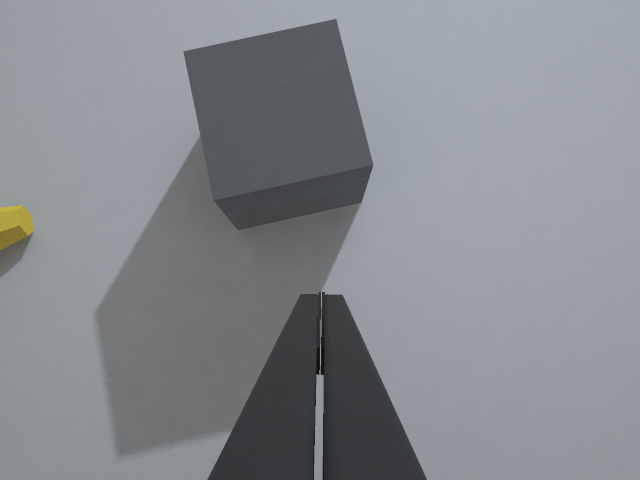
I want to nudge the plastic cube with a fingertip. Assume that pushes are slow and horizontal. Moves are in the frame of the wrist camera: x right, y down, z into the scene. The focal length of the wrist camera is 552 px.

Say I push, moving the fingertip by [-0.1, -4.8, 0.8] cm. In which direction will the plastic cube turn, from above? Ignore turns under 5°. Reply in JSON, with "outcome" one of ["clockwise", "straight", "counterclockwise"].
{"outcome": "counterclockwise"}

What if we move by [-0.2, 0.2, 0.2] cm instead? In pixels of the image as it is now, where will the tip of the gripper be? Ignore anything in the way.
[311, 312]

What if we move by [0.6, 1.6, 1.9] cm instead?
[341, 355]

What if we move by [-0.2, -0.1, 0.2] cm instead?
[313, 301]

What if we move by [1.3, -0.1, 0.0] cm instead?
[375, 298]
